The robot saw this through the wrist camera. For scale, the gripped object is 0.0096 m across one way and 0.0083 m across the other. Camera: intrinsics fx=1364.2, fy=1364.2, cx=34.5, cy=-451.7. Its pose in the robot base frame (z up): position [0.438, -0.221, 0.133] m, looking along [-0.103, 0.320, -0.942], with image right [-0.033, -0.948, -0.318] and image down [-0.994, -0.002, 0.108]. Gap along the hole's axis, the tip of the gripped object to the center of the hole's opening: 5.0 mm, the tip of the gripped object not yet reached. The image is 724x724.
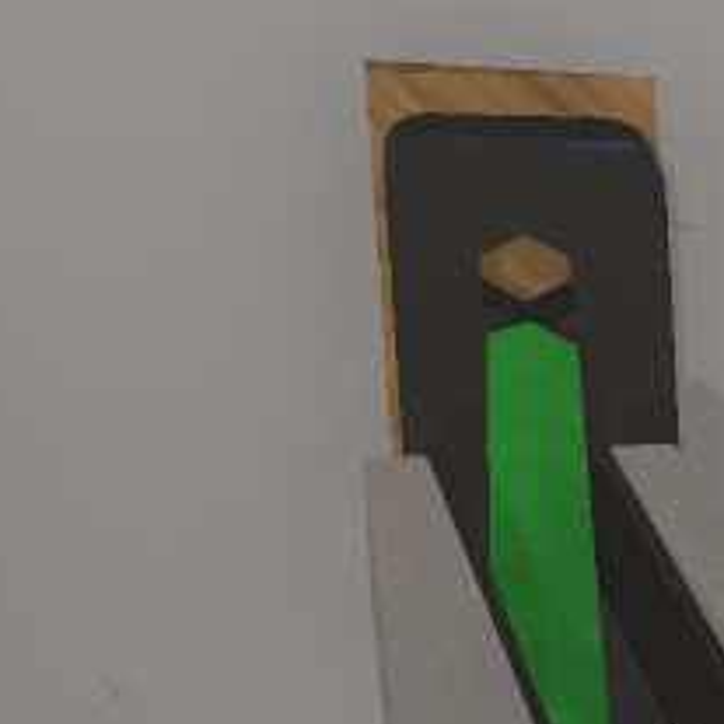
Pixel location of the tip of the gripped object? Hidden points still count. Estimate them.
(532, 354)
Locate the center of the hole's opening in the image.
(527, 283)
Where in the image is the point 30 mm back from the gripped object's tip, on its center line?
(547, 667)
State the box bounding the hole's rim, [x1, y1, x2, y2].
[480, 237, 575, 329]
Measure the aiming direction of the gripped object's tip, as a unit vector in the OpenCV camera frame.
[0.29, -0.28, 0.91]
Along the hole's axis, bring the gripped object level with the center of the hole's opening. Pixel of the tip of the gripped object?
(526, 321)
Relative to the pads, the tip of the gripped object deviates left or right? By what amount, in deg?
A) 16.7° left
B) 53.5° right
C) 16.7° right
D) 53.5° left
C
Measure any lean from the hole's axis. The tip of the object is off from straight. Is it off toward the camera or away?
toward
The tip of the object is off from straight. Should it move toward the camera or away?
away
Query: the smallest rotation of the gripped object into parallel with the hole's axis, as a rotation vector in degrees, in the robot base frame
[5, 11, 1]
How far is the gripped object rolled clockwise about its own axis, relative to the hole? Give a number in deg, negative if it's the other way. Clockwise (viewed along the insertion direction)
0.0
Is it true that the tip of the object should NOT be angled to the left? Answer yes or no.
no
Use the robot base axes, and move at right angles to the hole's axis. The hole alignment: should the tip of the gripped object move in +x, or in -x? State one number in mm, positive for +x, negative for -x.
4.2
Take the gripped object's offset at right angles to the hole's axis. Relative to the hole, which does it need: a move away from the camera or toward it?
toward
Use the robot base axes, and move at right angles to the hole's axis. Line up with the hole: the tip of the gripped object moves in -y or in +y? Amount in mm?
-y, 0.1 mm
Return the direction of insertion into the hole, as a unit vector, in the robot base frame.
[-0.01, 0.10, -1.00]
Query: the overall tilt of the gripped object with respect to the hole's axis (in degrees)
11.7°
